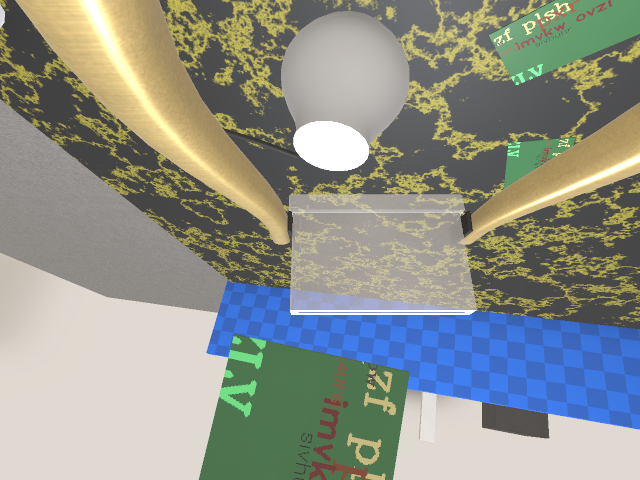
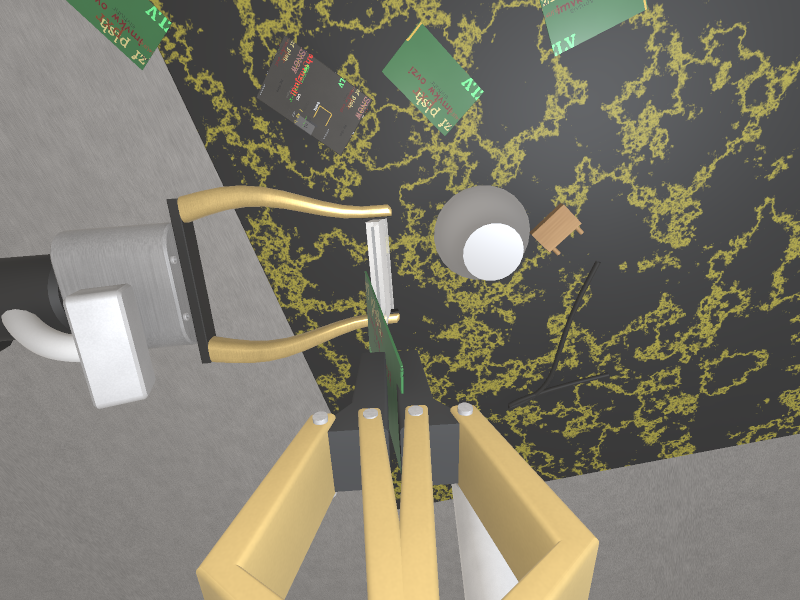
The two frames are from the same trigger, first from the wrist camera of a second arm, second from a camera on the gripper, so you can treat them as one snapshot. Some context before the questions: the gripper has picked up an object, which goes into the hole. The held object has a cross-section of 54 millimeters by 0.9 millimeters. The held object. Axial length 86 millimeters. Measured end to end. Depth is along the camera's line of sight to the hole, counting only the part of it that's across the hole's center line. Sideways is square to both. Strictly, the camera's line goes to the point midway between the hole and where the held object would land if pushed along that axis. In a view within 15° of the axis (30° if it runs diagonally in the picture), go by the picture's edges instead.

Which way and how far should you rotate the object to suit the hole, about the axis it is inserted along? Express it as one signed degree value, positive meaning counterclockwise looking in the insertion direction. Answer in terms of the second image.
+2°

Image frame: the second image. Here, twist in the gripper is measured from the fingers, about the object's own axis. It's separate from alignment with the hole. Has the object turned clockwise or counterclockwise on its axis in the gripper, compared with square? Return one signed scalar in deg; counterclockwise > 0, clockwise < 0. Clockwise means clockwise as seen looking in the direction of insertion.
-1

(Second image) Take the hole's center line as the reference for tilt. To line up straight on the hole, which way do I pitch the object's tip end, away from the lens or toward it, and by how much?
Away from the lens, 4°

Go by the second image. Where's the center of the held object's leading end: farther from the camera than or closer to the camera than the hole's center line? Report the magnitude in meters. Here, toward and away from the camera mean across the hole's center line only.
farther, 0.0199 m

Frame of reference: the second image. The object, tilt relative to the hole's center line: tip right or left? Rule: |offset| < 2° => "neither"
left

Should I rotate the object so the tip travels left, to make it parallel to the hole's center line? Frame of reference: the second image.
no
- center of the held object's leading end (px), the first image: [321, 352]
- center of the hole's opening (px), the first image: [381, 312]
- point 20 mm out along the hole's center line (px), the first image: [386, 376]
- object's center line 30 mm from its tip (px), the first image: [300, 458]
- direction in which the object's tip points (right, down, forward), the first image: [0.20, -0.96, 0.18]
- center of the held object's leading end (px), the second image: [368, 316]
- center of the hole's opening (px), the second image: [376, 275]
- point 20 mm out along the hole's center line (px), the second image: [372, 283]
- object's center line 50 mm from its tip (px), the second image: [384, 369]
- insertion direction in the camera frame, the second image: [0.04, -0.26, 0.97]
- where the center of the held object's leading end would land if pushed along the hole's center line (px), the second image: [371, 309]
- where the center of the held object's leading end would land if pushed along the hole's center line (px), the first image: [321, 308]

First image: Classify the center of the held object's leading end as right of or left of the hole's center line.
left

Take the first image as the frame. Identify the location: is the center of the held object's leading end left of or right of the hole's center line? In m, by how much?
left, 0.0194 m
